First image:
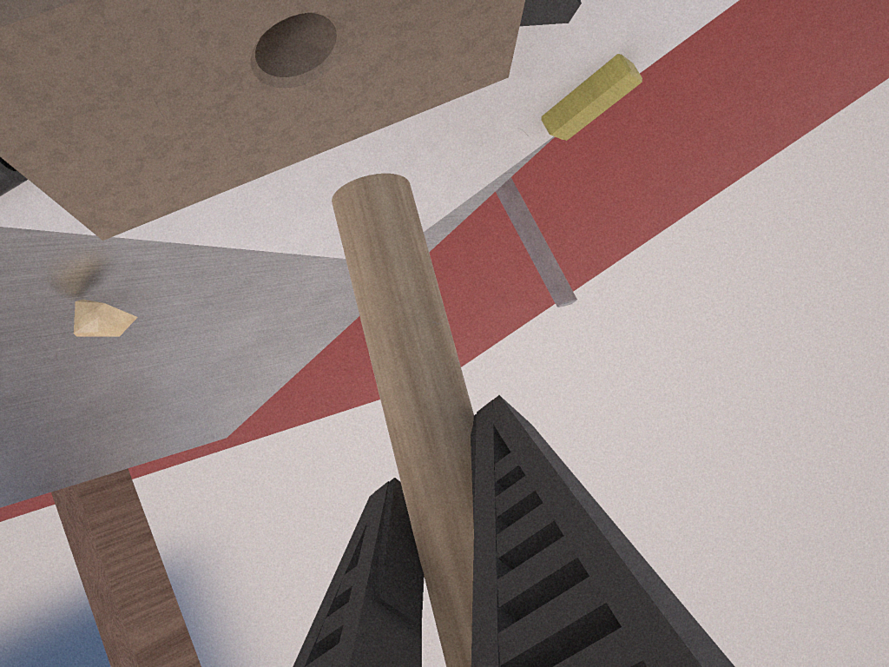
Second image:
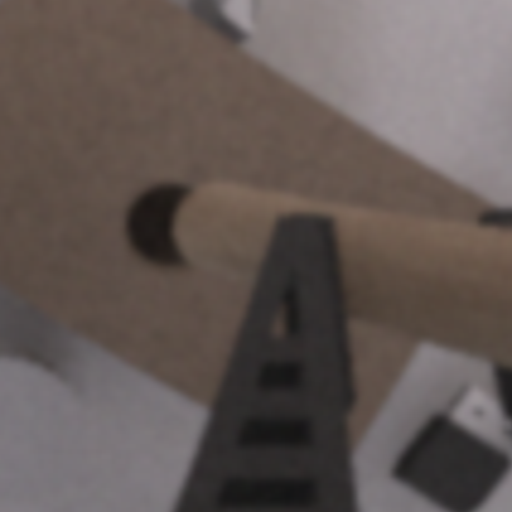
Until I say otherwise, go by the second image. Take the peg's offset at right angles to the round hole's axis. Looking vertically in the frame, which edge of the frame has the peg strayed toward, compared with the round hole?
The top edge
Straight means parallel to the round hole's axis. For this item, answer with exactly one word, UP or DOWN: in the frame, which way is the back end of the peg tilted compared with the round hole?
DOWN
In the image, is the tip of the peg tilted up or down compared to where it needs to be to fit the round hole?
up
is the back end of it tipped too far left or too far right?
right
